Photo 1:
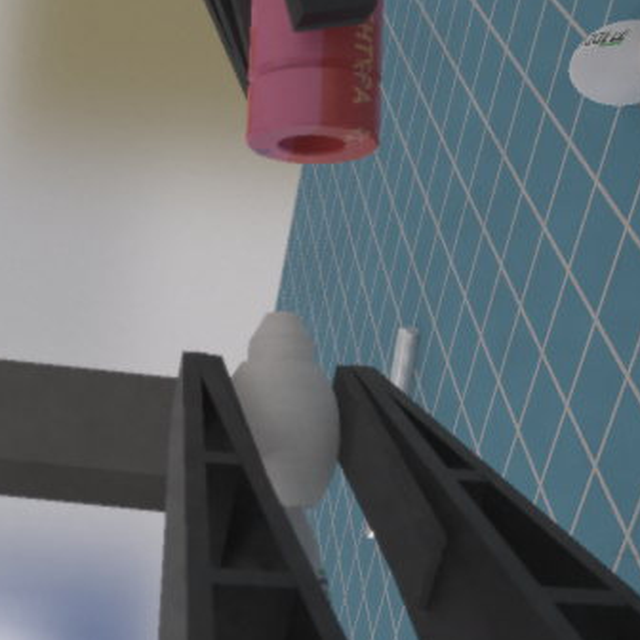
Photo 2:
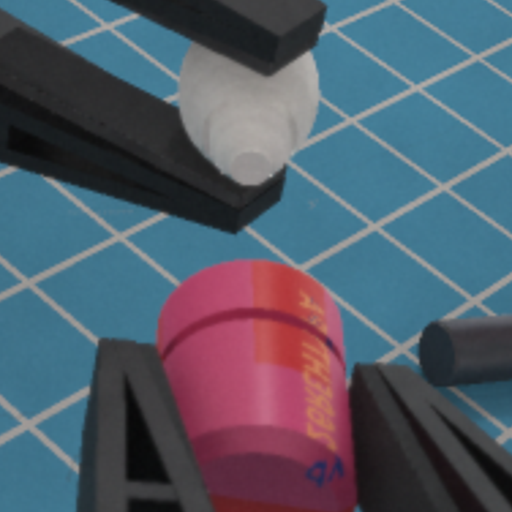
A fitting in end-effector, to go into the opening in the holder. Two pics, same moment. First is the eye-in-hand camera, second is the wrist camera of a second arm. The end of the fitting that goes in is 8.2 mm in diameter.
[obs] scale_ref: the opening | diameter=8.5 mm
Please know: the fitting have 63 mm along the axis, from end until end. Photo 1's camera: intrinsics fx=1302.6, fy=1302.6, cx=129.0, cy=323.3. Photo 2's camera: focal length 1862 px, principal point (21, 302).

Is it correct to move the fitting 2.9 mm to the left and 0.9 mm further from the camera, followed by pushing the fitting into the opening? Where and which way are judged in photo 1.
No. That move goes the wrong way. Move the fitting 2.9 mm to the right and 0.9 mm further from the camera. Then slide it straight in.
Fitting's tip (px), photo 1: (282, 314)
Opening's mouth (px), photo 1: (312, 145)
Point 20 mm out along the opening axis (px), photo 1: (306, 299)
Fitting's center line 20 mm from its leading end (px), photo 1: (276, 476)
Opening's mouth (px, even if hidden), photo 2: (249, 330)
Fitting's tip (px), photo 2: (250, 168)
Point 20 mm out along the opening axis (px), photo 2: (245, 205)
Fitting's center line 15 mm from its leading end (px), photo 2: (248, 90)
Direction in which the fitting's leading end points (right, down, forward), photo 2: [-0.08, 0.62, -0.78]
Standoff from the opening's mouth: 22.1 mm
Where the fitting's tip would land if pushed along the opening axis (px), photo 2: (254, 305)
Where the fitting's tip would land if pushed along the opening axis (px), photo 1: (289, 143)
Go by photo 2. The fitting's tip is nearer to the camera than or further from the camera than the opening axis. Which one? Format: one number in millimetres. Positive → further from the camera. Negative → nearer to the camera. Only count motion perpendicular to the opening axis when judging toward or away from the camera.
-3.0
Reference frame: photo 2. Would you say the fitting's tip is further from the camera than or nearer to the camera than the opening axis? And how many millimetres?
Nearer, 3.0 mm
